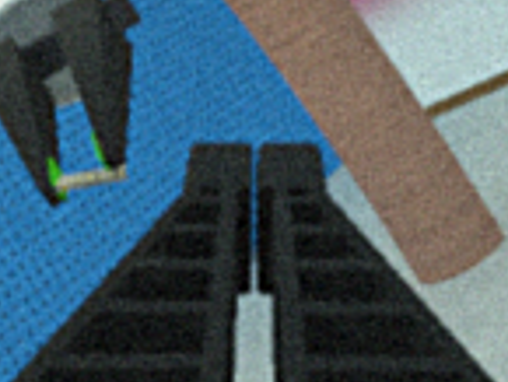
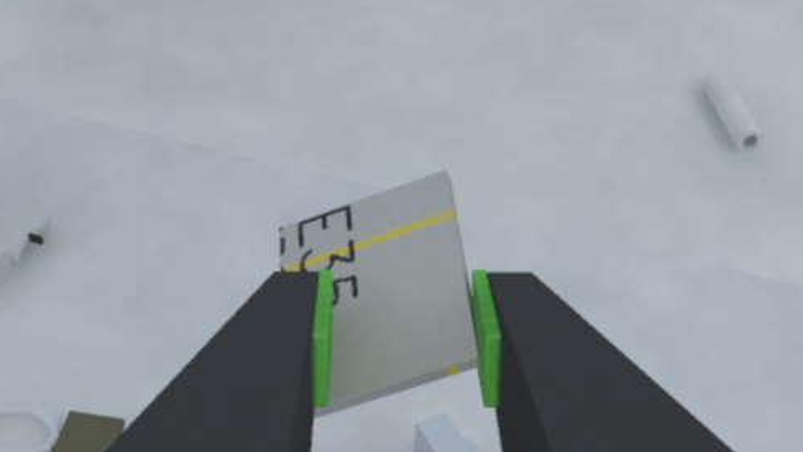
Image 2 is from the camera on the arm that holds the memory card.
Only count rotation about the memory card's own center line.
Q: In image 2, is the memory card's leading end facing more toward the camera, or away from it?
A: away
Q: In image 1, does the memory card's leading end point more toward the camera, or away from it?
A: toward
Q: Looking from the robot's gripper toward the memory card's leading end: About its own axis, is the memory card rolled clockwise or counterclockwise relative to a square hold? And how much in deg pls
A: counterclockwise, 22 degrees
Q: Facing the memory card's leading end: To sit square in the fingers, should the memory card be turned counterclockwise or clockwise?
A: counterclockwise
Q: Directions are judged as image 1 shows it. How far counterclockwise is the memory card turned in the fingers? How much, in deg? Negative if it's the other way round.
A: -22
